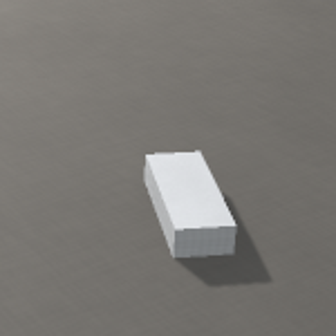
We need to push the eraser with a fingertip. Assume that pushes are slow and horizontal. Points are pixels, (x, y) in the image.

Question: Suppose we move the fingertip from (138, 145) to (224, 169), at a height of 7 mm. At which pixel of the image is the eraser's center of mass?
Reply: (187, 201)

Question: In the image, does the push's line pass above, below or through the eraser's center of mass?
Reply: Above it

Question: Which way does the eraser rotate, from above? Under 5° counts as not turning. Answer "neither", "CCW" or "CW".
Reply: CW
